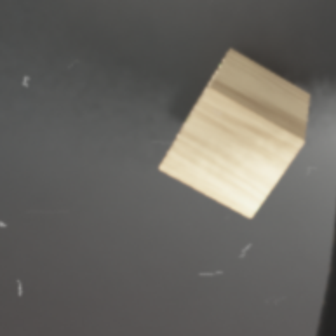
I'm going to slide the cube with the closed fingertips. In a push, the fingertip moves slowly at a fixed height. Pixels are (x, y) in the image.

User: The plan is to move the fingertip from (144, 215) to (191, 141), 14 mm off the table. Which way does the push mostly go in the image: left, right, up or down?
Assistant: up

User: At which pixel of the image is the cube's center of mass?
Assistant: (240, 129)

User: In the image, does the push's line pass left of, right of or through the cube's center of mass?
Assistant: Left of it

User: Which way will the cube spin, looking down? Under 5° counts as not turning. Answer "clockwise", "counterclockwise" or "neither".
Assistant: clockwise
